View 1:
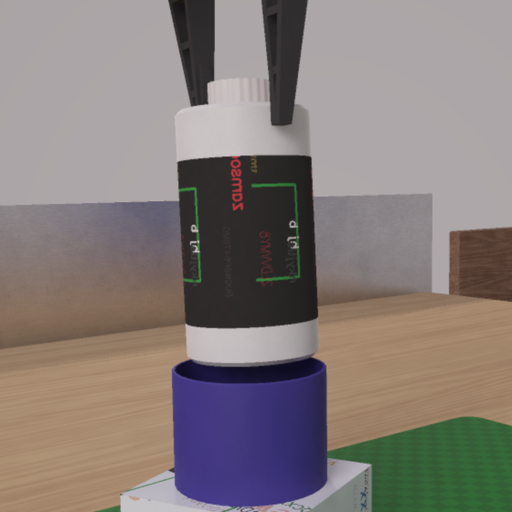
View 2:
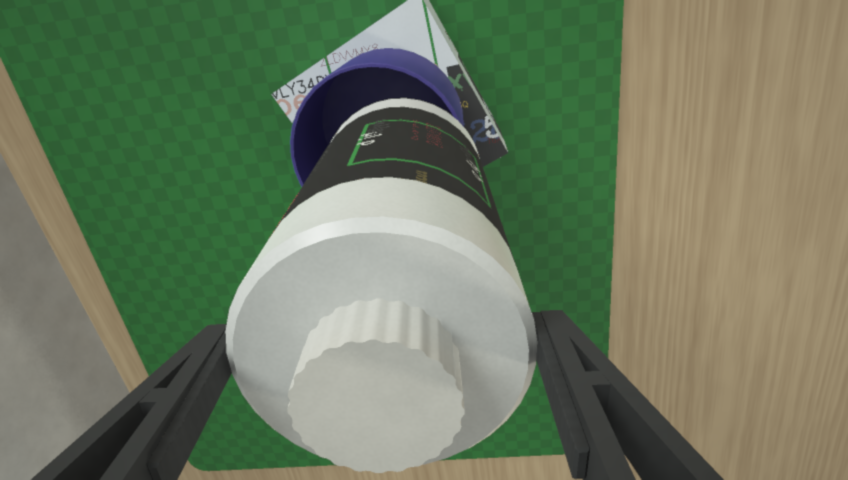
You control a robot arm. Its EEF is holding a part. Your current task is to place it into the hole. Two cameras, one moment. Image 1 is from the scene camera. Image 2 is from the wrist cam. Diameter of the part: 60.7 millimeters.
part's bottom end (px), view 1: (253, 355)
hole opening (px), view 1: (249, 366)
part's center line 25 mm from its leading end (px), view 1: (251, 301)
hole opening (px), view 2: (377, 155)
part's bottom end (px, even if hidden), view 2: (403, 176)
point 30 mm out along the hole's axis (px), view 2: (365, 181)
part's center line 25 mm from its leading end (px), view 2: (400, 199)
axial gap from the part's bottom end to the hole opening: 2 mm
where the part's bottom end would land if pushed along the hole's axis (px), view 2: (403, 174)
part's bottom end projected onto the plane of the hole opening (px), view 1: (253, 360)
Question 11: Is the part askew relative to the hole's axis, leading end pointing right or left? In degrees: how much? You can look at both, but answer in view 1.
2° right
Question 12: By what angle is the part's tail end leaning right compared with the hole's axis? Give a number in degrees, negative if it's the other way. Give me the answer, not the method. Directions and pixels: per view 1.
-2
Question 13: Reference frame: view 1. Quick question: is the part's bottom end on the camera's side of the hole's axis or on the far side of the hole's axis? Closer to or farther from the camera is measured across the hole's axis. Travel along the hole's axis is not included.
far side
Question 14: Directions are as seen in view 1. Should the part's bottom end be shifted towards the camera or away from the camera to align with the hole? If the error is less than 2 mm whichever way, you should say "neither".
towards
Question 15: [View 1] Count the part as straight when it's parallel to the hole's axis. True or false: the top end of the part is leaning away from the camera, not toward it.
True
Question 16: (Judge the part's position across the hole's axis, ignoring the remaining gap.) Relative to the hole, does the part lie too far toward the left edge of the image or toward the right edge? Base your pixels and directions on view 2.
It lies too far toward the right edge.
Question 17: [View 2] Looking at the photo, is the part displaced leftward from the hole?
No
